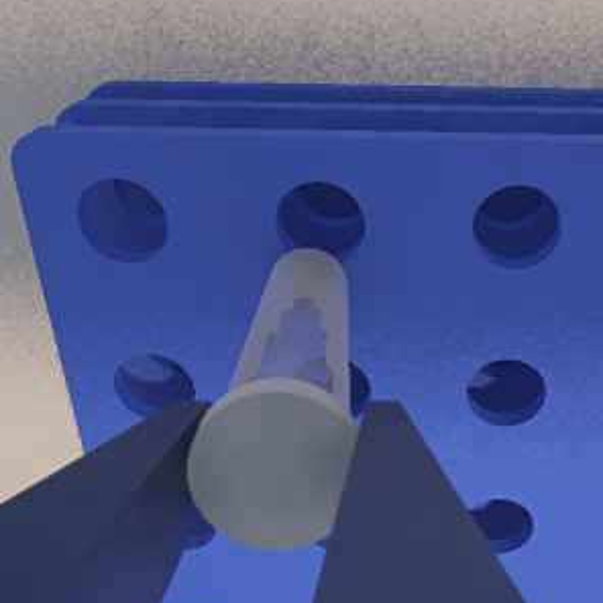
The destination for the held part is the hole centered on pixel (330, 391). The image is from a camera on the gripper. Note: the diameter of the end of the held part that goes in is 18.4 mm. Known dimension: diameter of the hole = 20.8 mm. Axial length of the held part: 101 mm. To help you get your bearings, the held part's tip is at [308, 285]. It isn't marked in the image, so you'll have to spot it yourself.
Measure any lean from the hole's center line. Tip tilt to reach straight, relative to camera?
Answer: 13° toward the camera.
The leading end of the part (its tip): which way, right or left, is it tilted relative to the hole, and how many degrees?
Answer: Left, 3°
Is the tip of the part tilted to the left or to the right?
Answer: The tip is tilted to the left.
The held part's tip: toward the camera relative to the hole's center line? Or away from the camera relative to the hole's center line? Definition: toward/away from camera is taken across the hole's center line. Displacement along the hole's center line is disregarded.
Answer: Toward
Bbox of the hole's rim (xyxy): [290, 356, 370, 423]
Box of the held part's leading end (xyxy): [273, 251, 343, 318]
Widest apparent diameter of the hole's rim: 80 px
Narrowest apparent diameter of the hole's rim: 66 px
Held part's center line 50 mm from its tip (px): [297, 349]
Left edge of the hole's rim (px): [291, 381]
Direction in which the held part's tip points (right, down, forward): [-0.11, -0.33, 0.94]
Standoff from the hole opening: 3.4 mm
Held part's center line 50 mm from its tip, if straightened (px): [271, 400]
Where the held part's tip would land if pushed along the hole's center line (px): [310, 279]
